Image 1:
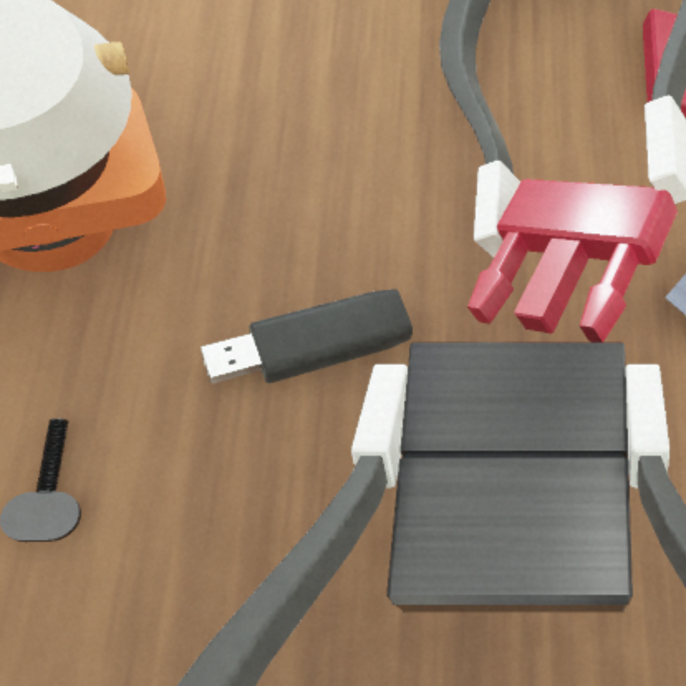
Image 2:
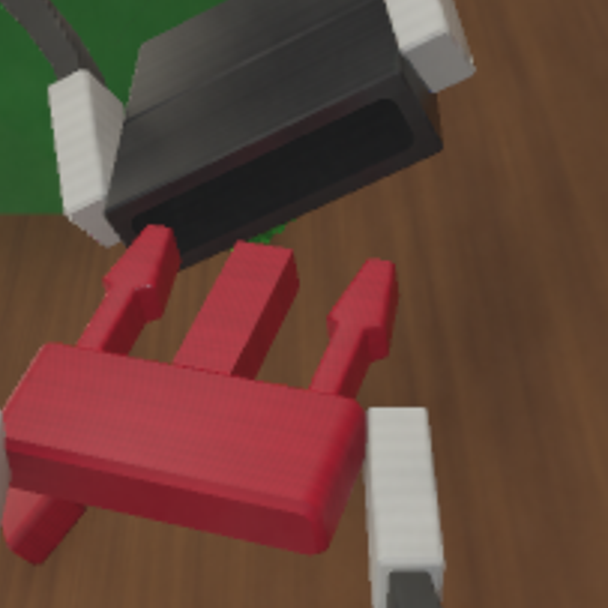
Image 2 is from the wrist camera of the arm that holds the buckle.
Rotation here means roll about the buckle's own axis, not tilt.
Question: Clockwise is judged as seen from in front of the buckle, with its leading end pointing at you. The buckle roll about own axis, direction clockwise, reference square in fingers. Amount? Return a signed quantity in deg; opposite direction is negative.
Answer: 8.9
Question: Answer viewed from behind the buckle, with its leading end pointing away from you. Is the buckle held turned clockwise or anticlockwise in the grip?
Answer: anticlockwise
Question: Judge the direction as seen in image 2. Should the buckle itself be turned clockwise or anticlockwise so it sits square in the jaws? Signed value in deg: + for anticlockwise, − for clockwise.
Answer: -8.9
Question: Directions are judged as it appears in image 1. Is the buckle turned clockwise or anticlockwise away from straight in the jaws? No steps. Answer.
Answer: clockwise
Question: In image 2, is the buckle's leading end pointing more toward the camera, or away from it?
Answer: away
